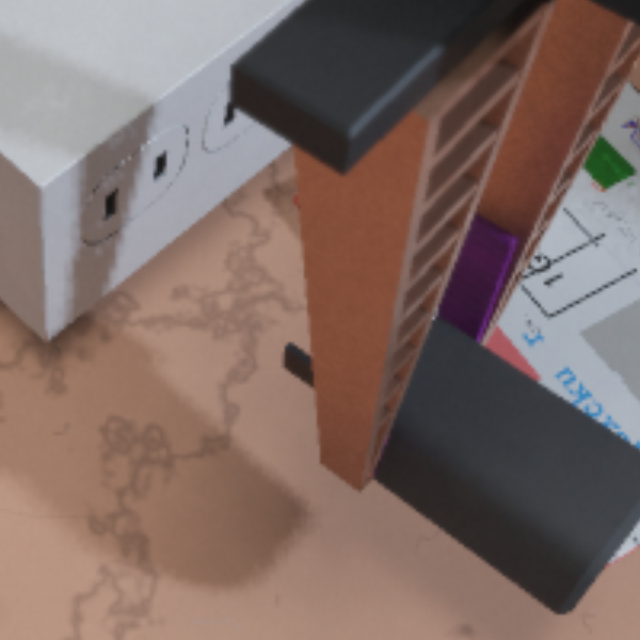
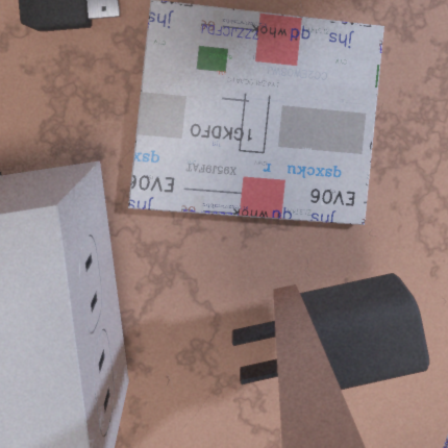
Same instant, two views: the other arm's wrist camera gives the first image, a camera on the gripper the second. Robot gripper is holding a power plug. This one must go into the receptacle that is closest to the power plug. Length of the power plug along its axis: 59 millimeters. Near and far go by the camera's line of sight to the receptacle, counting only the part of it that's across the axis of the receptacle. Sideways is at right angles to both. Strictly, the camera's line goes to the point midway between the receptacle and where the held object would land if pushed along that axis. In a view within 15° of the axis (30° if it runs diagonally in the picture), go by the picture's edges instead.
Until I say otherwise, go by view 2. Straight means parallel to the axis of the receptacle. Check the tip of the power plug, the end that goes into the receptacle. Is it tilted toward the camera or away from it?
Away from it
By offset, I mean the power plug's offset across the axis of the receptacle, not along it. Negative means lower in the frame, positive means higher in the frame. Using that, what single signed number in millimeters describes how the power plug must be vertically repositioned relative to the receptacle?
+0.7 mm
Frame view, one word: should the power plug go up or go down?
up
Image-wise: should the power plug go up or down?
Up
